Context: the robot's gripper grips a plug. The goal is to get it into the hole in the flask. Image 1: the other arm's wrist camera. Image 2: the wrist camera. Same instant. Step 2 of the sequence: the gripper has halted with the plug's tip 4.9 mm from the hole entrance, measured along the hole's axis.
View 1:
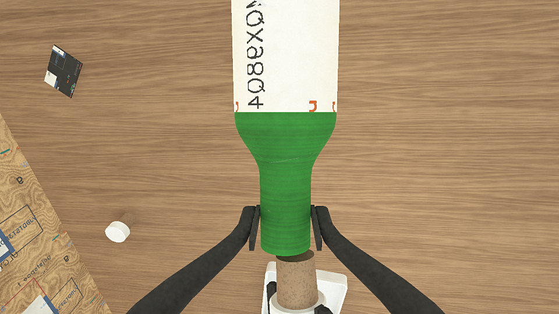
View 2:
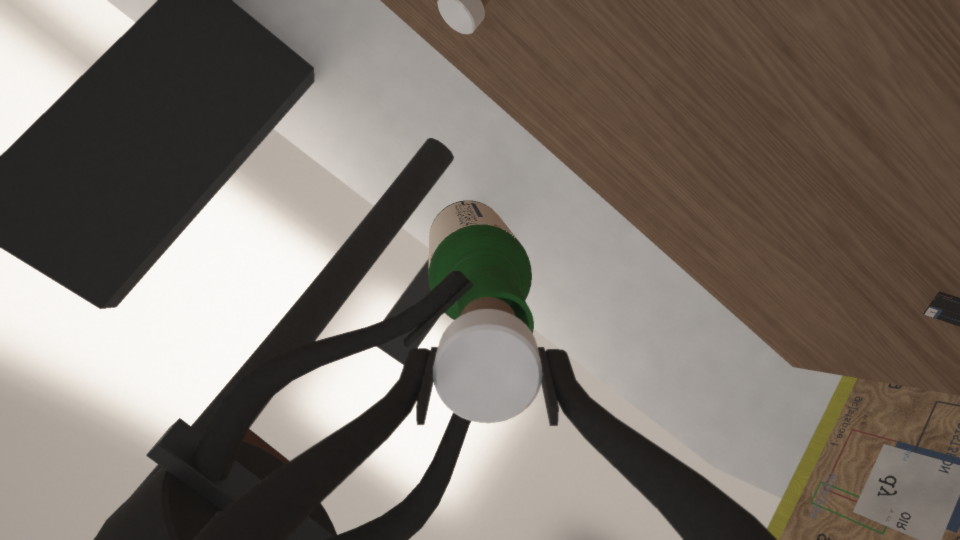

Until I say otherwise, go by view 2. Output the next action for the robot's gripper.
Swing the plug's tail end 6° right, pivoting on its tip. Shift the plug 3.0 mm right and 4.0 mm away from the camera. Then guide it straight in.
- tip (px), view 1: [295, 254]
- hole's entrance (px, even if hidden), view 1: [285, 244]
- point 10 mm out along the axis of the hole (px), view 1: [285, 262]
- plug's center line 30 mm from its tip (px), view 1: [298, 311]
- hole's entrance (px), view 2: [497, 327]
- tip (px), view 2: [487, 324]
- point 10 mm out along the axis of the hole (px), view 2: [501, 338]
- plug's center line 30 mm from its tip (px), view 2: [487, 365]
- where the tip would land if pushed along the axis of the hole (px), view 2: [486, 319]
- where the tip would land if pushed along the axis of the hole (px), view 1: [295, 245]
